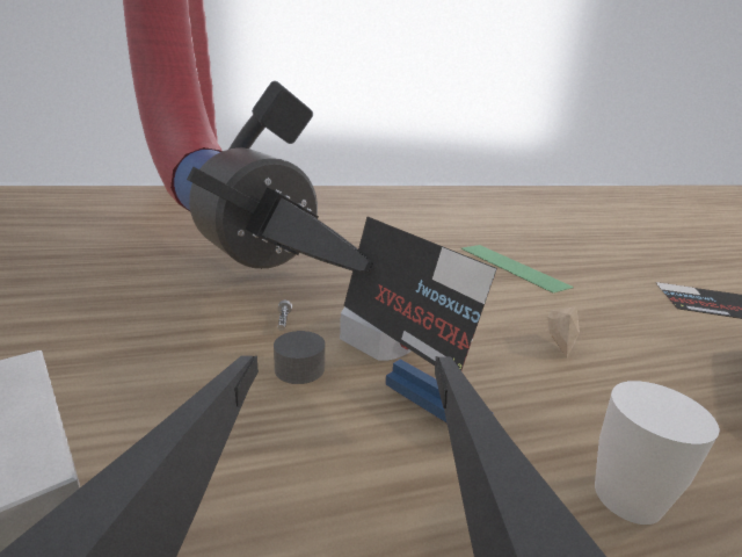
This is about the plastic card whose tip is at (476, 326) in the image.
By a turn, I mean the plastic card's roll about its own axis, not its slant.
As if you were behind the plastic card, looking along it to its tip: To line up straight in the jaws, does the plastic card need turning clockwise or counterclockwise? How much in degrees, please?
counterclockwise, 18°
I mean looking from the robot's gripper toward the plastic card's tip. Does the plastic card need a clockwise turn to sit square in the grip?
no
